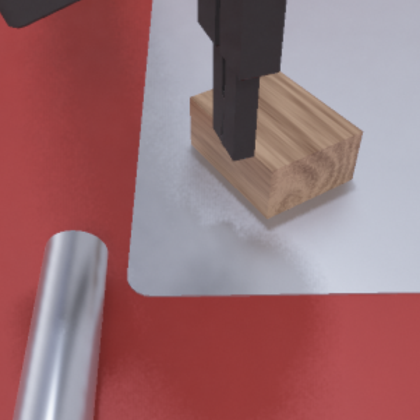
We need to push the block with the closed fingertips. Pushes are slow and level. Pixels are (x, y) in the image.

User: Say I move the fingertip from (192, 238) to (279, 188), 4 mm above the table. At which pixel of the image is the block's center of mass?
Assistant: (270, 138)

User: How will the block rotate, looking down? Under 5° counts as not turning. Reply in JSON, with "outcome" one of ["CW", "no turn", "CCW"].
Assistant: {"outcome": "CCW"}
